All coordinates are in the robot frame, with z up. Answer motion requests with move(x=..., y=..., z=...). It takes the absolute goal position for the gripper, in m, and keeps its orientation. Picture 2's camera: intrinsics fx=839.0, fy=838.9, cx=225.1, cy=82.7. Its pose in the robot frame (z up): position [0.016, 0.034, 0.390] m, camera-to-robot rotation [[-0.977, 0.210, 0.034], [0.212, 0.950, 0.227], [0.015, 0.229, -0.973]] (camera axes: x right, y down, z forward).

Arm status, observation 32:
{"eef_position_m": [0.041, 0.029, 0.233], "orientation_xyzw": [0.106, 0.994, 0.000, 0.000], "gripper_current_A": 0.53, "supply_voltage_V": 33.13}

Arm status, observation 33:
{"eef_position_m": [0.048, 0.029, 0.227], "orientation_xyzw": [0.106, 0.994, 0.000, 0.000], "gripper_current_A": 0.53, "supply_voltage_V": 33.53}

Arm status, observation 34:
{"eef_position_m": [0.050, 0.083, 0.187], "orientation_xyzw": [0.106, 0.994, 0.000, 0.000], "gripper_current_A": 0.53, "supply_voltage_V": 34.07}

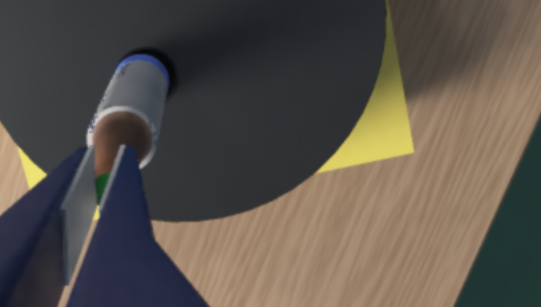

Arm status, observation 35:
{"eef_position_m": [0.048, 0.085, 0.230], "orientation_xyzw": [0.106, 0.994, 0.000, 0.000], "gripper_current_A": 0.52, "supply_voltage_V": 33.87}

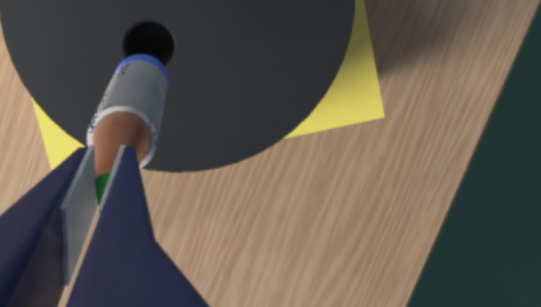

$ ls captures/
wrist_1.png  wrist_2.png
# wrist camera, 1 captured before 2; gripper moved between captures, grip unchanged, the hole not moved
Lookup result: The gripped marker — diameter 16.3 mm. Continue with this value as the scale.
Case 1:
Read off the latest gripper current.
0.52 A
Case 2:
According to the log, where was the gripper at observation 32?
[0.041, 0.029, 0.233]
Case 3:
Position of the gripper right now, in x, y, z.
[0.048, 0.085, 0.230]
